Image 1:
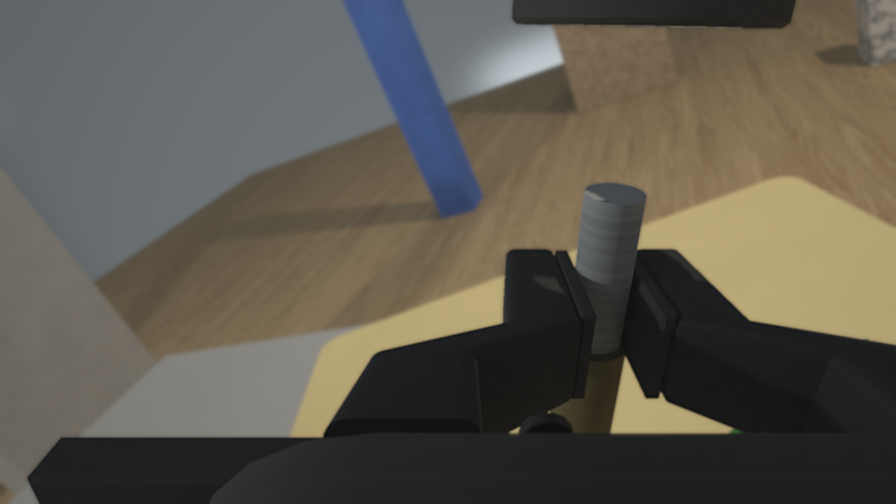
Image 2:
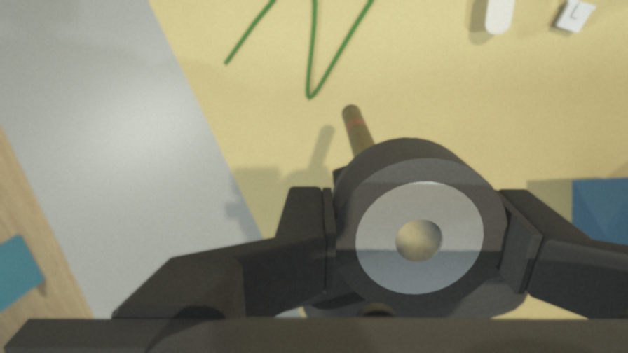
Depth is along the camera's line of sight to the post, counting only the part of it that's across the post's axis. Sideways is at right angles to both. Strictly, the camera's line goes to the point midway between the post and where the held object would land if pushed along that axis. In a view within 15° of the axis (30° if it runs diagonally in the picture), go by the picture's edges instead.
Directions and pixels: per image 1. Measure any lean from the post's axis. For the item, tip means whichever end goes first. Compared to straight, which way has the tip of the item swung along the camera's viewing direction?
Toward the camera
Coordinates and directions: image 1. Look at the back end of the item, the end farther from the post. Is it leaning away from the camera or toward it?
Away
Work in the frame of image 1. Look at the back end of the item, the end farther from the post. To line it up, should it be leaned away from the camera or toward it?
Toward it
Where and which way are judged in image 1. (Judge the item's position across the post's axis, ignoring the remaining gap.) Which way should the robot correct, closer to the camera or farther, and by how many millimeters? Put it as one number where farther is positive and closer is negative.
-13 mm
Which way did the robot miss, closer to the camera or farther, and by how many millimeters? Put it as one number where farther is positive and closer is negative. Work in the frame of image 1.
+13 mm
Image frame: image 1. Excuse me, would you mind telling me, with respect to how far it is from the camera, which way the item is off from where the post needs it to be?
Too far from the camera
